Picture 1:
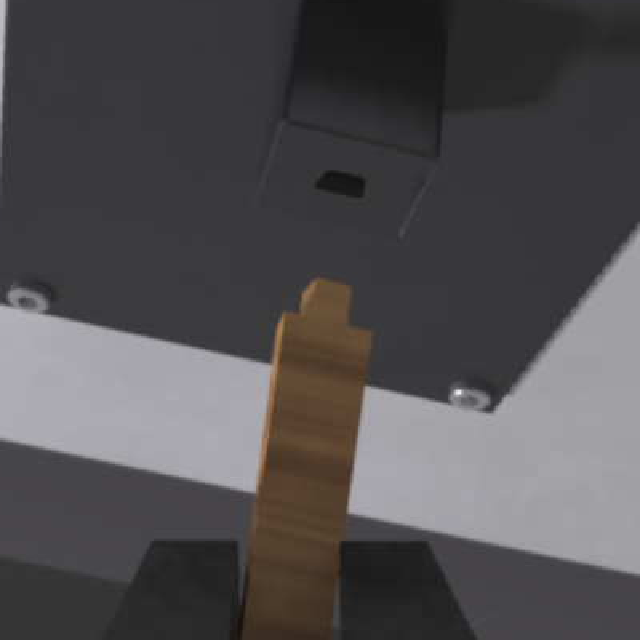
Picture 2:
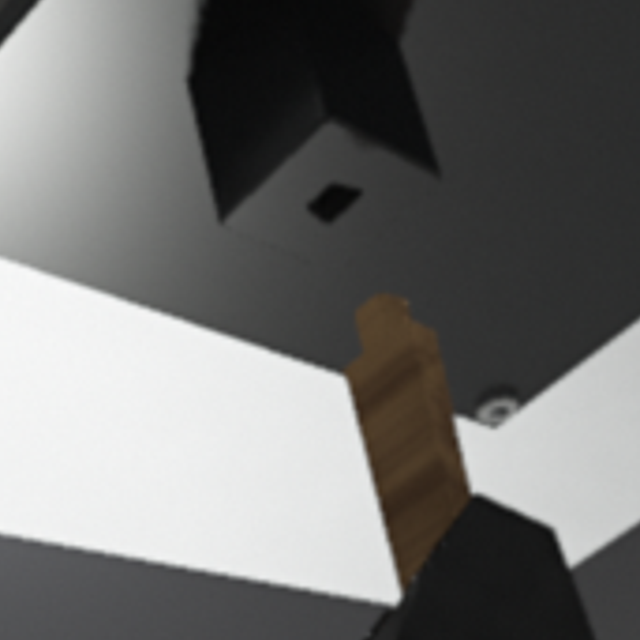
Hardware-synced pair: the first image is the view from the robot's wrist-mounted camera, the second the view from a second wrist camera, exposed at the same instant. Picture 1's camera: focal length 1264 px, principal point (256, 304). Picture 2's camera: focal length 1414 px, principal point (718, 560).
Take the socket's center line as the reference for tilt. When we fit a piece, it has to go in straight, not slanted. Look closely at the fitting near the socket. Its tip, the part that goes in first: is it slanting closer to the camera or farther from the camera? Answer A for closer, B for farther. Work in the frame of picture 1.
B

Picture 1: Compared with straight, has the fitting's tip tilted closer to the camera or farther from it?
Farther from the camera.

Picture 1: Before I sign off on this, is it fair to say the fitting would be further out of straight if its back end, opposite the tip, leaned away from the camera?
No

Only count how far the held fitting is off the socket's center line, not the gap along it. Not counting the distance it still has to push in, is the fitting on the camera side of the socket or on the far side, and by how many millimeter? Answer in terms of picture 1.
On the far side, 2 mm.
